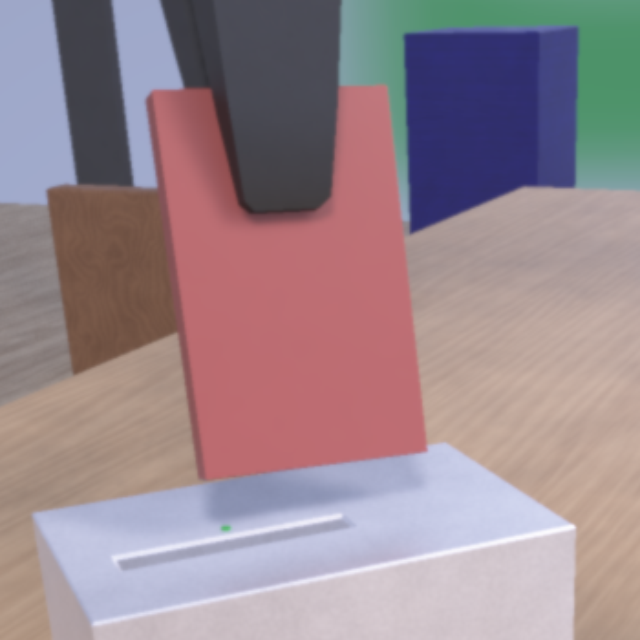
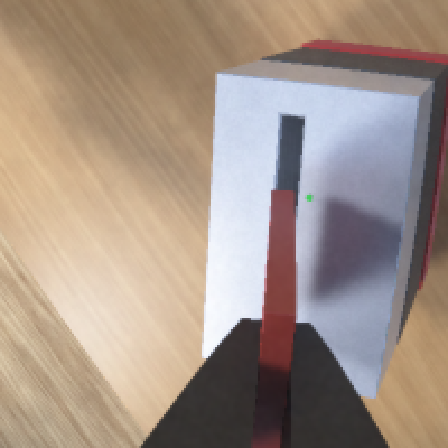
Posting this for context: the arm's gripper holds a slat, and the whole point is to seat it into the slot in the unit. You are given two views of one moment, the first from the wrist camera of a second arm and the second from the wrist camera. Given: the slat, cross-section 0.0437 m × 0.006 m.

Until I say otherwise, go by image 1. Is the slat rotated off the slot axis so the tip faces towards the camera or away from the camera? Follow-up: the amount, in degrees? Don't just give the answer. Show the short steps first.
If it were straight, the slat would be seen about 71° from end-on
It's seen about 88° from end-on
Its back end leans 88 - 71 = 17° away from the camera, so its tip points towards the camera
Final answer: 17 degrees towards

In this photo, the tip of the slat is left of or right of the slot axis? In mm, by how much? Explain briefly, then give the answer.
Tip at (315, 466), slot at (236, 541)
Gap along the axis ≈ 11.1 mm
Pushed straight in, it lands at (319, 521)
Its miss has a component of 84.0 px right
Scale that way ≈ 5.32 px/mm
Offset = 84.0 / 5.32 = 15.8 mm
Final answer: 15.8 mm right

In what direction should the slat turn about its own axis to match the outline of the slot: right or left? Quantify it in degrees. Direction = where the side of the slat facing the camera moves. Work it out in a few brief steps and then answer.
Across its tip, its midline runs from (202, 480) to (421, 452)
Matched to the slot, that would run from (202, 480) to (421, 452)
So it's rolled about 0°
Final answer: 0 degrees

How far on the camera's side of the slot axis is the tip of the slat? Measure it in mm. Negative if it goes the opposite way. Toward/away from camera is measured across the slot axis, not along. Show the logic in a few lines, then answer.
Image 1: tip at (315, 466), slot at (236, 541)
Image 2: tip at (276, 265), slot at (286, 193)
Let g be the gap along the axis, d the offset away from image 1's camera, and s the offset to the right in image 1
s ≈ 15.8 mm
In image 1 it looks 12.8 mm out along the axis: 0.93 g + 0.37 d - 0.01 s = 12.8
In image 2 it looks 13.0 mm across the axis (down is positive): 0.91 d + 0.42 s = 13.0
Solving: g = 11.2 mm, d = 7.0 mm
Final answer: -7.0

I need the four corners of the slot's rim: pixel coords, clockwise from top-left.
(115, 557), (340, 514), (353, 525), (123, 569)

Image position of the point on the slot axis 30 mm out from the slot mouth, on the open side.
(221, 383)

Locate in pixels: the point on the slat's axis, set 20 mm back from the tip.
(302, 358)

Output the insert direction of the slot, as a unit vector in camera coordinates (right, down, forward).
[0.03, 0.89, 0.45]

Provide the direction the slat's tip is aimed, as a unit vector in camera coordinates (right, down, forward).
[0.11, 0.98, 0.17]

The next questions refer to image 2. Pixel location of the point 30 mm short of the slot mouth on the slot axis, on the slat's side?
(250, 225)

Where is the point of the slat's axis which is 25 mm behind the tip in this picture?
(275, 308)

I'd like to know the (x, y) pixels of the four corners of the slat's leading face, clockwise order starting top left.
(271, 189), (294, 190), (281, 335), (260, 333)

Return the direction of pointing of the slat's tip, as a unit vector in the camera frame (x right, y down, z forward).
[0.14, -0.34, 0.93]

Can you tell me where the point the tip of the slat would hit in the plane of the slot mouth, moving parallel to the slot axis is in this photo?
(288, 252)

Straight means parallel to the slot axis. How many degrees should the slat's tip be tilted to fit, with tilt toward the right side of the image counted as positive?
17°

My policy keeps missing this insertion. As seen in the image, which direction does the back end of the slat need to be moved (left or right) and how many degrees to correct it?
Left, 17 degrees
